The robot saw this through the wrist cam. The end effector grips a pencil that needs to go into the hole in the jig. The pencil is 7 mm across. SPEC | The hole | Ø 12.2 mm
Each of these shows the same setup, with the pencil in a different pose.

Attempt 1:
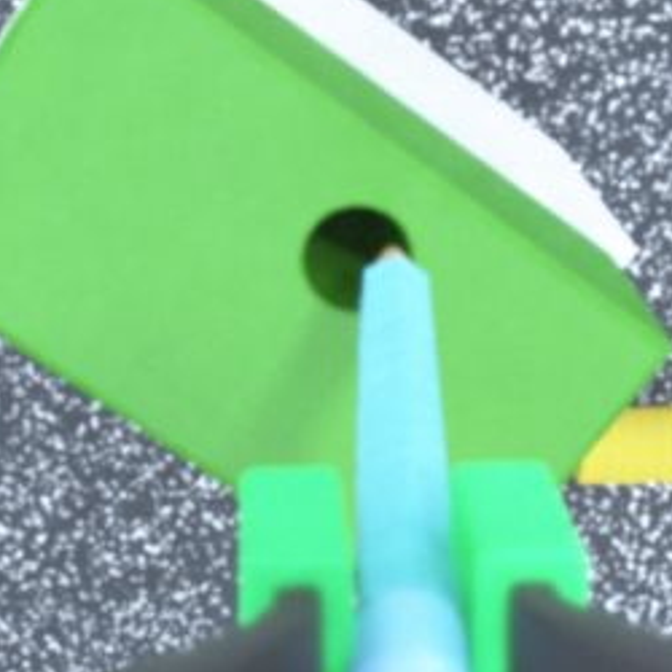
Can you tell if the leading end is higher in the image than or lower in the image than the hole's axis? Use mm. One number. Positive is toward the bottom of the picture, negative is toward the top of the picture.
-2.8
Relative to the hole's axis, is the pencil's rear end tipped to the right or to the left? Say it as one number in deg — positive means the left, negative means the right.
2
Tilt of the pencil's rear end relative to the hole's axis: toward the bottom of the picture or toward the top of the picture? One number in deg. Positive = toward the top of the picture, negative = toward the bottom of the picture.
-1
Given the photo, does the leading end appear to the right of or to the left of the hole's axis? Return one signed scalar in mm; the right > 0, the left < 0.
3.5
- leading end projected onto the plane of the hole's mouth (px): (389, 236)

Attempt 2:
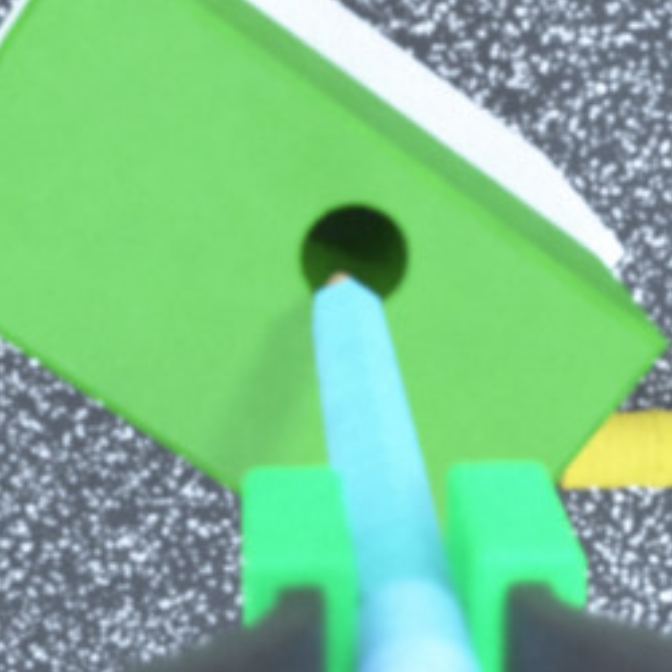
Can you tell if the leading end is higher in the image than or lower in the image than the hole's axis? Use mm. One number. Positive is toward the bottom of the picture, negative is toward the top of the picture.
0.1
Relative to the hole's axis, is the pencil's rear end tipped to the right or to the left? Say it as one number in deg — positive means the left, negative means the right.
0
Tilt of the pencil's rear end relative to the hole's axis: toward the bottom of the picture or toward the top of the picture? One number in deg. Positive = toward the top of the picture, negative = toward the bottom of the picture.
0
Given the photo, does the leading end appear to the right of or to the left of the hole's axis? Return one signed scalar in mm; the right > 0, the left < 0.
-2.2
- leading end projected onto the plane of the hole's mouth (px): (335, 259)

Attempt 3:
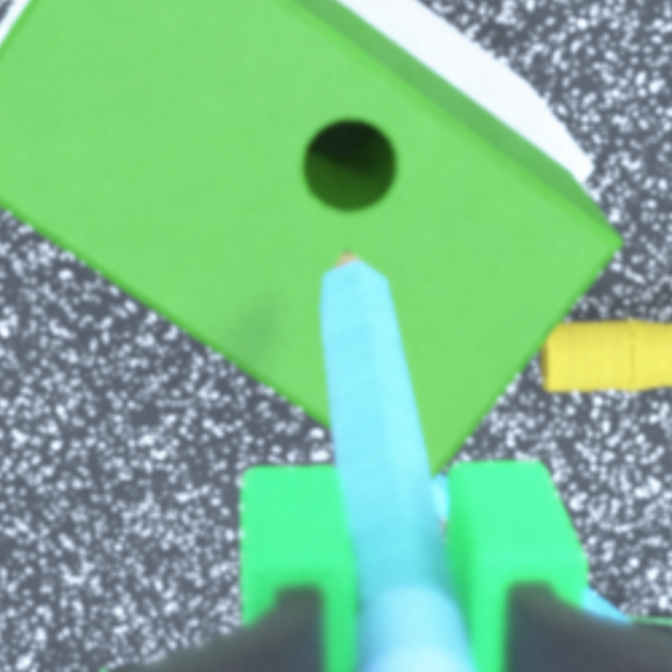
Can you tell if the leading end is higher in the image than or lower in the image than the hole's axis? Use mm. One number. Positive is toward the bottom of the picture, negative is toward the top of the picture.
0.4
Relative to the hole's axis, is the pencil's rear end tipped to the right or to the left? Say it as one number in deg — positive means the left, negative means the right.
0
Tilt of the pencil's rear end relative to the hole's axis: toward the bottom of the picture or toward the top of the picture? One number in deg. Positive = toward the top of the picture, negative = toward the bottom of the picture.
0
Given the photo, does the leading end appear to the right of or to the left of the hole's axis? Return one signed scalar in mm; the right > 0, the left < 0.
-2.2
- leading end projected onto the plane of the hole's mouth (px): (332, 169)

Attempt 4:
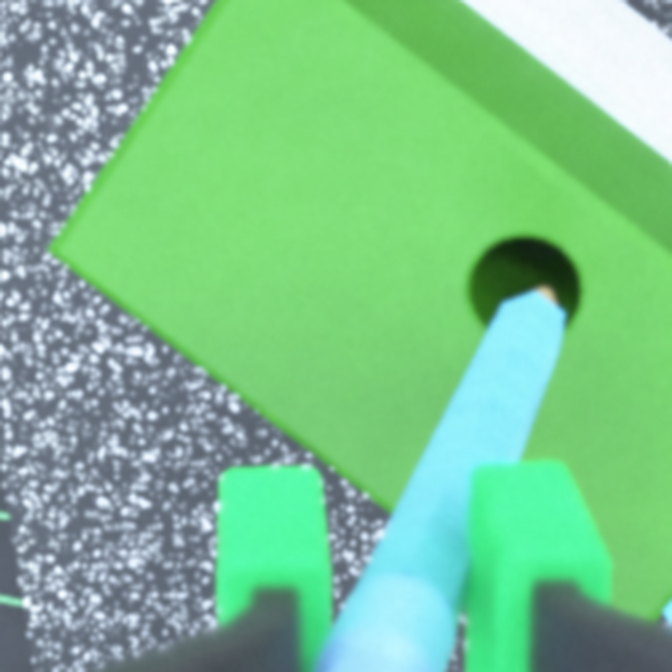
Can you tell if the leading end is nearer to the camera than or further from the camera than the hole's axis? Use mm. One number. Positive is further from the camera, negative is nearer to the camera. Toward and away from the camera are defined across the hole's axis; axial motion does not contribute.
-1.4
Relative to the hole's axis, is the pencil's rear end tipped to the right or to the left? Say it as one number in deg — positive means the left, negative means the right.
1
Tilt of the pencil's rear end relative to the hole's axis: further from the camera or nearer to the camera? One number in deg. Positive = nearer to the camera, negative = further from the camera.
2
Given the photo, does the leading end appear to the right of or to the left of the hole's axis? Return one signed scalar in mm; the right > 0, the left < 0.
2.2
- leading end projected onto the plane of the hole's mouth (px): (548, 286)

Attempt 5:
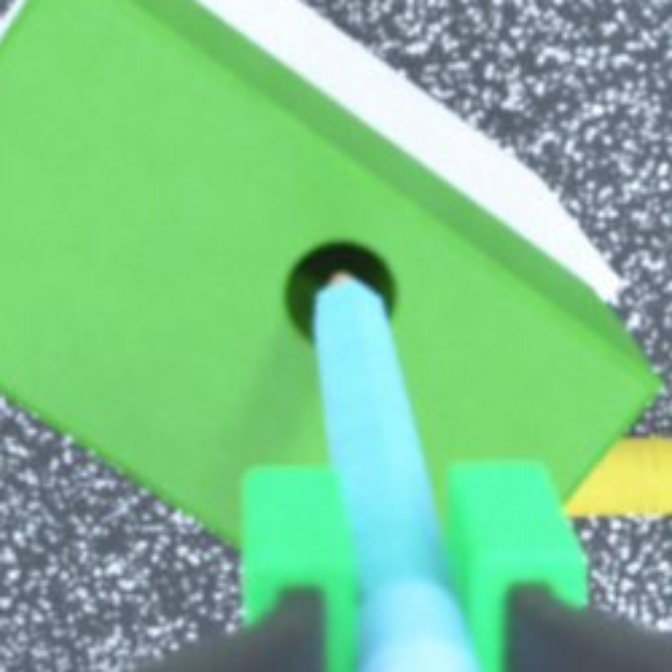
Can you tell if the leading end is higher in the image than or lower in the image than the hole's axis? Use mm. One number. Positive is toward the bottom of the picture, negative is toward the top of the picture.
-2.5
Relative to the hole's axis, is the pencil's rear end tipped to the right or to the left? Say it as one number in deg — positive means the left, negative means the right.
0
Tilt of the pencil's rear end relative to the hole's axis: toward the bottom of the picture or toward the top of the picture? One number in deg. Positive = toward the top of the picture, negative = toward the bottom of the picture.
0
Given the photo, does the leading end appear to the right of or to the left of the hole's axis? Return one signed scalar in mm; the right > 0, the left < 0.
-0.1
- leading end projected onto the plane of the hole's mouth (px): (340, 274)

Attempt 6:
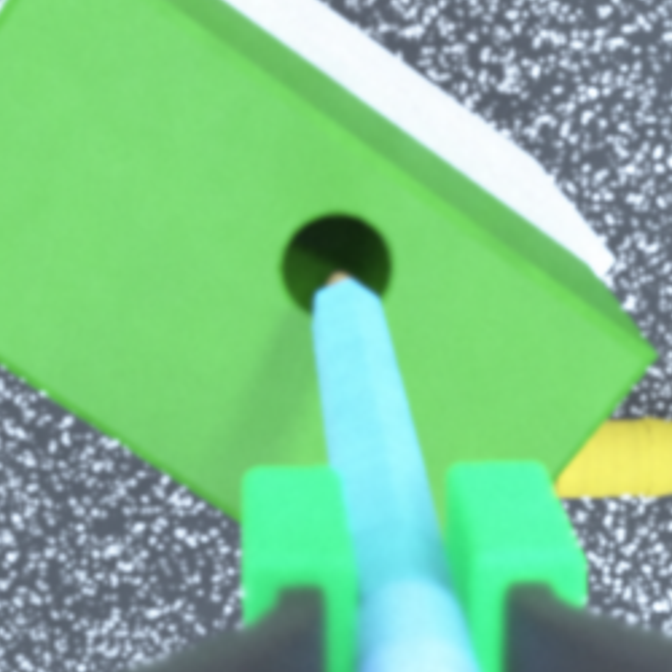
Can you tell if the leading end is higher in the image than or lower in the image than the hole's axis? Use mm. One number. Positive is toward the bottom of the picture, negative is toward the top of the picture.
0.0
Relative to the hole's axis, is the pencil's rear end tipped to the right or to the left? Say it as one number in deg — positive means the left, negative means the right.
0
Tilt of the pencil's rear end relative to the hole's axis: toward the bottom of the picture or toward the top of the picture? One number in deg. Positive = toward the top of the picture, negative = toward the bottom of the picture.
0
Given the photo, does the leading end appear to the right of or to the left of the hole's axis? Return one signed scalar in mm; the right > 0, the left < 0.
0.0
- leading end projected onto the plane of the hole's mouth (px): (336, 268)

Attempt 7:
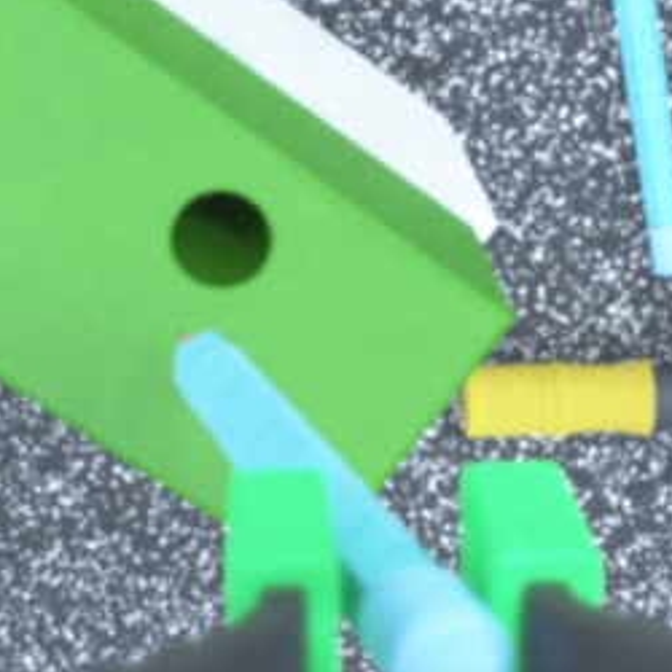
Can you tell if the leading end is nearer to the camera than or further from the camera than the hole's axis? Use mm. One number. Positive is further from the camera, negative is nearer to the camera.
3.8
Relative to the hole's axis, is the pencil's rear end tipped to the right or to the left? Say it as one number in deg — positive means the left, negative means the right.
-10
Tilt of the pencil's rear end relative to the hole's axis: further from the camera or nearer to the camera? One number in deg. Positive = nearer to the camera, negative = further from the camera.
8
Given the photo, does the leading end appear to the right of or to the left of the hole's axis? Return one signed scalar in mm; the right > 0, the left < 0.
-3.7
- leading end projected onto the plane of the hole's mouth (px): (188, 268)

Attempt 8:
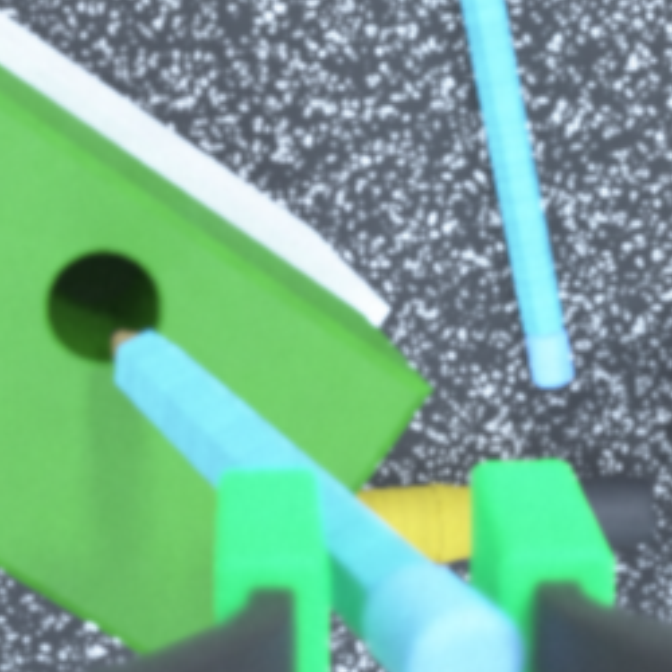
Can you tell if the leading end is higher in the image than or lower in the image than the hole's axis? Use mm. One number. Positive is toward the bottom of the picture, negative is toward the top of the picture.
2.9
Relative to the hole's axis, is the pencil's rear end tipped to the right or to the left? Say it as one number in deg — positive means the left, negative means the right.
-9
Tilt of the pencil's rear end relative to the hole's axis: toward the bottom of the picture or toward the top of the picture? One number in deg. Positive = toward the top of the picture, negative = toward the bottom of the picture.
0
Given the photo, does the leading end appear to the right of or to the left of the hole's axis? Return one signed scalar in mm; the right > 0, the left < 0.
1.0
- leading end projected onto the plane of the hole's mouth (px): (114, 334)
